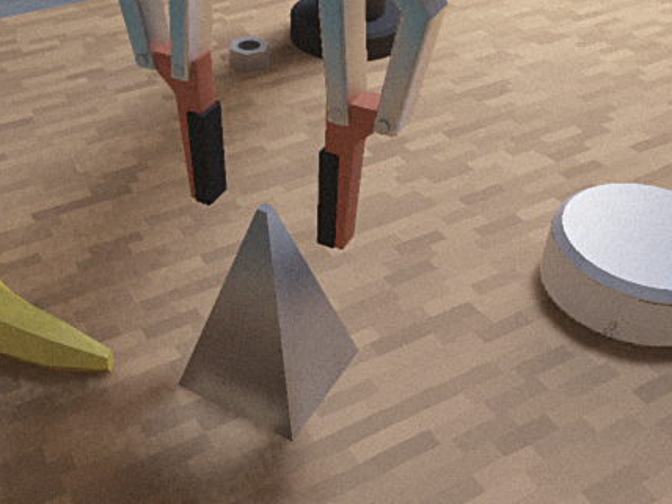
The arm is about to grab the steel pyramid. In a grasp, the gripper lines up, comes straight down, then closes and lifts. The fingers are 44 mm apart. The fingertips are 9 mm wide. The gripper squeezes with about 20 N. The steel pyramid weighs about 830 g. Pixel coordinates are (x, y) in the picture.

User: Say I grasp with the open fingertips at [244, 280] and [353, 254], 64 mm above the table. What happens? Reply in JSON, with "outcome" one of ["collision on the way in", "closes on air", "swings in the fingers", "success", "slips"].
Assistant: {"outcome": "slips"}
